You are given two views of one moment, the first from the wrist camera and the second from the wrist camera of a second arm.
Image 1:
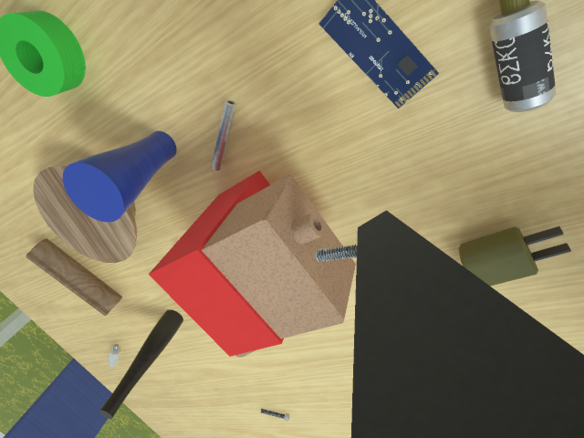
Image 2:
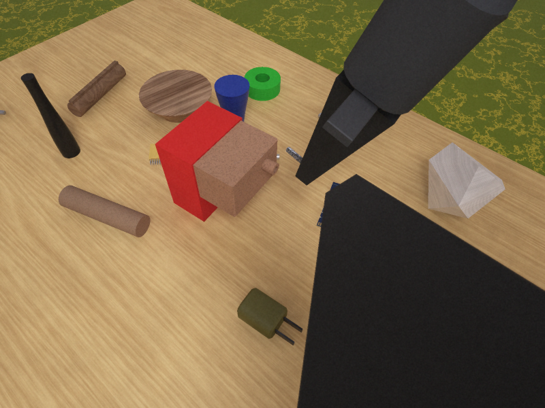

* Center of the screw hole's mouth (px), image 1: (317, 224)
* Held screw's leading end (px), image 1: (318, 255)
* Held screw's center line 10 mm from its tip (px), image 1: (342, 252)
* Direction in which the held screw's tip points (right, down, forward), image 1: [-0.90, 0.15, 0.42]
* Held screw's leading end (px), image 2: (287, 149)
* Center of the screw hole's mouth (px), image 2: (275, 169)
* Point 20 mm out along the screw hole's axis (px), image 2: (294, 179)
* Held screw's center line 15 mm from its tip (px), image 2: (300, 159)
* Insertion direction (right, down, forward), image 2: [-0.82, -0.46, 0.33]
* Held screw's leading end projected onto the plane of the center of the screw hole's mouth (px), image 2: (277, 144)
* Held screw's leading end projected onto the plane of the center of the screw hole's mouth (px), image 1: (298, 263)
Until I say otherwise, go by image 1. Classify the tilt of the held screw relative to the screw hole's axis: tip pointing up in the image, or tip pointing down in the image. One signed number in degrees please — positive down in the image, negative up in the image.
-14
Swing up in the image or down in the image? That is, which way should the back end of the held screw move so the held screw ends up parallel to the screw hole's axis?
Up
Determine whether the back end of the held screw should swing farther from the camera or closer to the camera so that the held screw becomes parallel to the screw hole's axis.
Closer
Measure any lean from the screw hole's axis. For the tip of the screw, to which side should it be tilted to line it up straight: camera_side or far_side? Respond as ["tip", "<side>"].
["tip", "far_side"]
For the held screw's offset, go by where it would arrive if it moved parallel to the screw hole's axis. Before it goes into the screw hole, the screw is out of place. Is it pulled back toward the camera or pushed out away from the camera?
Pulled back
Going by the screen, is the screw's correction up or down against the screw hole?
The correction is up on the screen.
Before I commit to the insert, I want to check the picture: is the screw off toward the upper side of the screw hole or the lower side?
It's off toward the lower side in the picture.
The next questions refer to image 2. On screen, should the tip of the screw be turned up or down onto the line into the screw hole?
down
